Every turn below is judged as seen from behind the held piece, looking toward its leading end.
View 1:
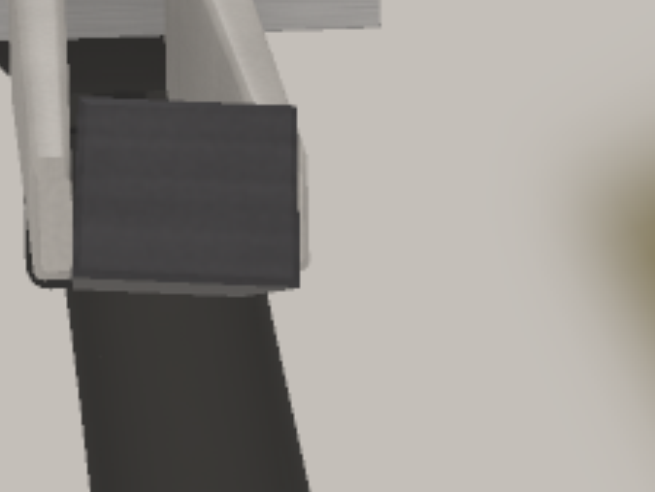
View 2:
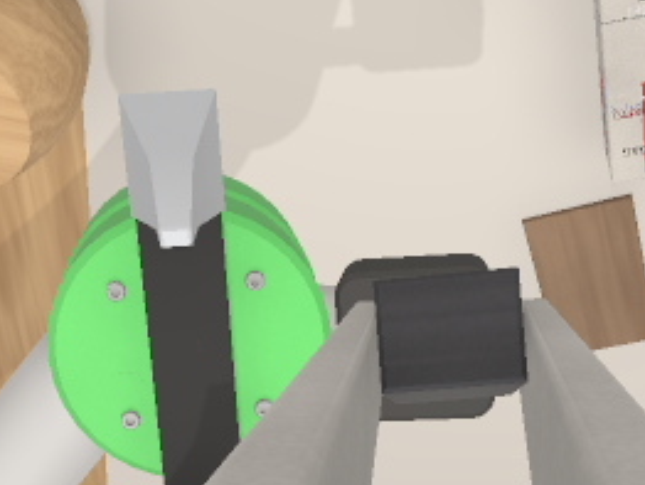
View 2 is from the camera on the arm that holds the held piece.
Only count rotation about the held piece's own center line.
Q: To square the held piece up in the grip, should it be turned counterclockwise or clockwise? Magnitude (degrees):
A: clockwise, 4 degrees

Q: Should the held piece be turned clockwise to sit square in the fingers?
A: yes
